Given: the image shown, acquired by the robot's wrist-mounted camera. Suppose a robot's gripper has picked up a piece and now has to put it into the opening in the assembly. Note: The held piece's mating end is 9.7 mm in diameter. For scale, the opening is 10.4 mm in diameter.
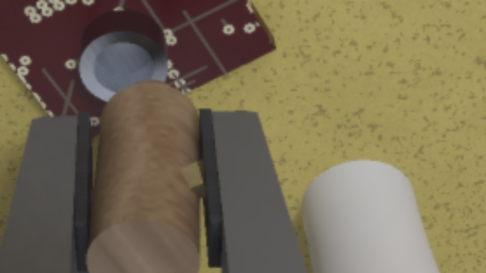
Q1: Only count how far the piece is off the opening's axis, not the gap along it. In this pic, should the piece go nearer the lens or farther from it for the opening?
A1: Nearer

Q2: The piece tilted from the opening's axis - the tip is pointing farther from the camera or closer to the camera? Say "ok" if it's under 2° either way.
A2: ok

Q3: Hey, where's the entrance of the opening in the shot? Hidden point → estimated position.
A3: (123, 68)

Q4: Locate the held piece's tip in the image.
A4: (151, 101)

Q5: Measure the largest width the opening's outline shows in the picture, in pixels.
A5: 61

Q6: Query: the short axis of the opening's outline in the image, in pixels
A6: 50

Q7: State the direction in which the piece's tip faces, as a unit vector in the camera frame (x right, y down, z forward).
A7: [0.03, -0.61, 0.80]

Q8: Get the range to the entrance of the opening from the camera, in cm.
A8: 19.9 cm

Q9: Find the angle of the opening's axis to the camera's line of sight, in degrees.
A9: 35

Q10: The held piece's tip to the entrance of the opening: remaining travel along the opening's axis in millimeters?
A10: 6 mm

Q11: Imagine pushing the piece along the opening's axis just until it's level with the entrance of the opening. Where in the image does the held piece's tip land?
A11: (150, 79)

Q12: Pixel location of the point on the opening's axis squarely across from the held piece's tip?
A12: (124, 90)

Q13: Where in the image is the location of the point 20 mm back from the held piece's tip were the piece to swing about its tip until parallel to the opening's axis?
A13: (154, 179)
